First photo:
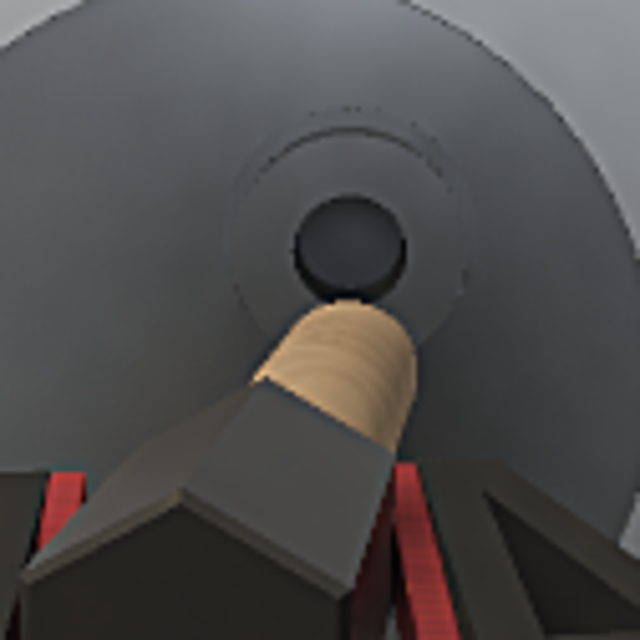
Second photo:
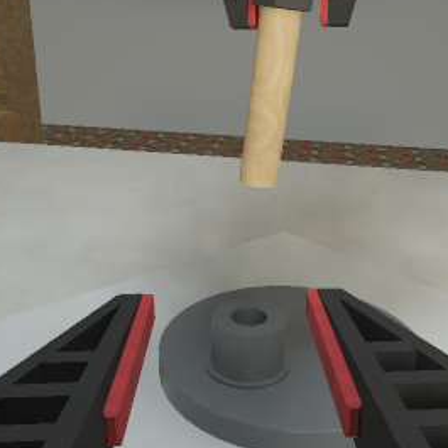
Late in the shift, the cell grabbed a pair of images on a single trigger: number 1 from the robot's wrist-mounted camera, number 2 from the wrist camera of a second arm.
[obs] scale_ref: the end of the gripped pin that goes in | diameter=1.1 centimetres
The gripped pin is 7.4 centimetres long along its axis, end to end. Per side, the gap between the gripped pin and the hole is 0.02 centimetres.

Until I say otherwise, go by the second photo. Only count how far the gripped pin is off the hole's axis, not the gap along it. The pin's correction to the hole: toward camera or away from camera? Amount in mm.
Toward camera, 4.5 mm.
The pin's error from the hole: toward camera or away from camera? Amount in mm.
Away from camera, 4.5 mm.
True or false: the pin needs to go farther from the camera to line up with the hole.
False
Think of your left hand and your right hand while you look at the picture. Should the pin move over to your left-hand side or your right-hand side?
It should move over to the left-hand side.
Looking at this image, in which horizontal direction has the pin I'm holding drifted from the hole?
To the right.
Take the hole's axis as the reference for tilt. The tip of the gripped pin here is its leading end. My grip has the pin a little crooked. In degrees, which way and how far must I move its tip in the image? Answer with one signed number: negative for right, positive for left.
-5.2°
